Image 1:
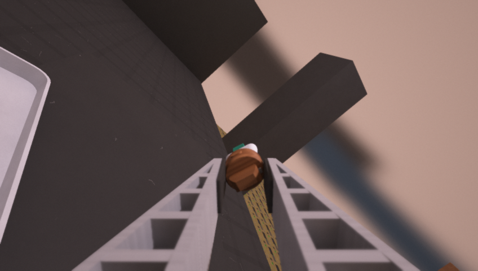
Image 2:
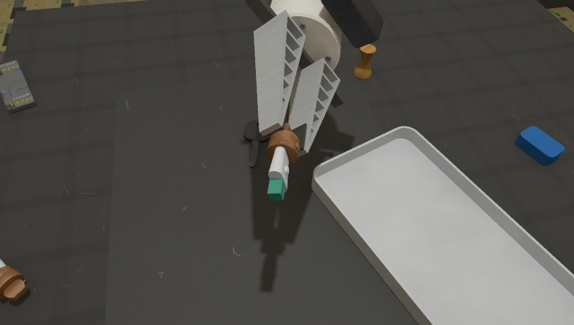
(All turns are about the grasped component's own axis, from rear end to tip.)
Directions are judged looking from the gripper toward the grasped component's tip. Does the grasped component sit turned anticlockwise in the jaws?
yes
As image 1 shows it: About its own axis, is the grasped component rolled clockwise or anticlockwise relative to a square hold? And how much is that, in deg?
anticlockwise, 27°
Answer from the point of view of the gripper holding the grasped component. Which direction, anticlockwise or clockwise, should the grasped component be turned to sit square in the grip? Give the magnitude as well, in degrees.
clockwise, 27°
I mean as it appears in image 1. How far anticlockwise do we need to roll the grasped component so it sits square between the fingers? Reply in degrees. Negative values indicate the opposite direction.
-27
